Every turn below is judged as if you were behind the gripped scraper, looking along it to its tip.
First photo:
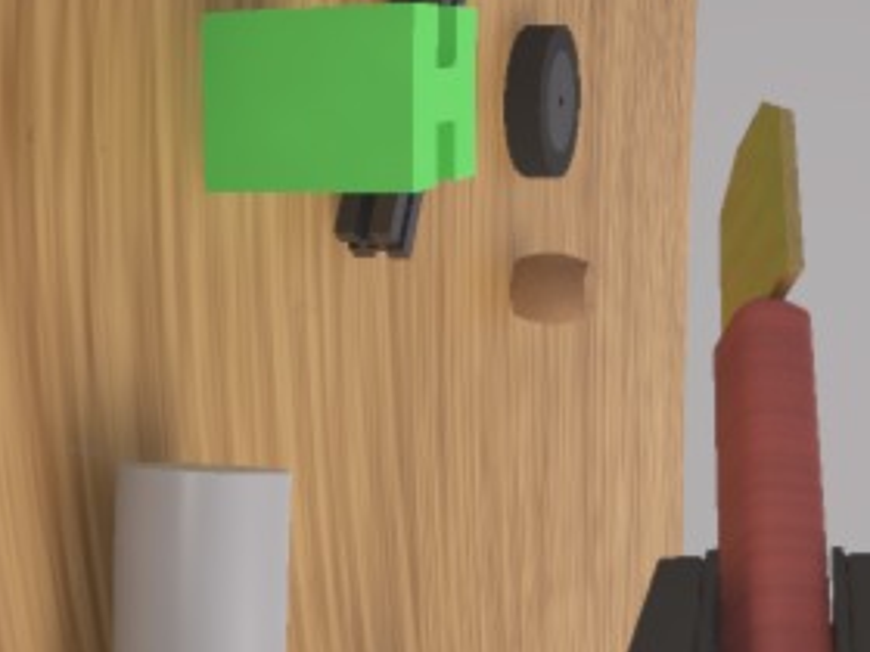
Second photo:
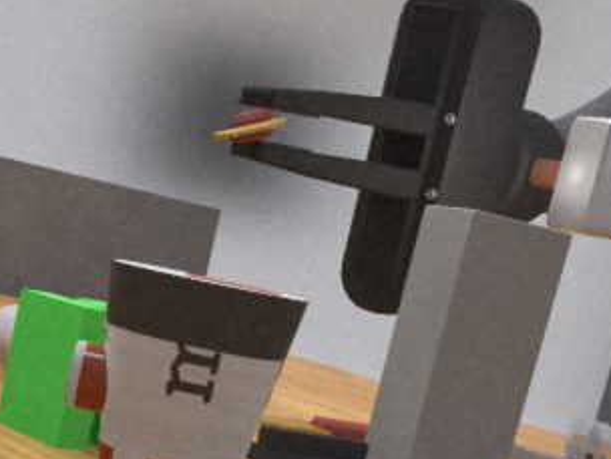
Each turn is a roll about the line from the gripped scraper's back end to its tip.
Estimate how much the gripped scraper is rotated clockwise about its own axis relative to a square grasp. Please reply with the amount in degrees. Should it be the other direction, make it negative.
22
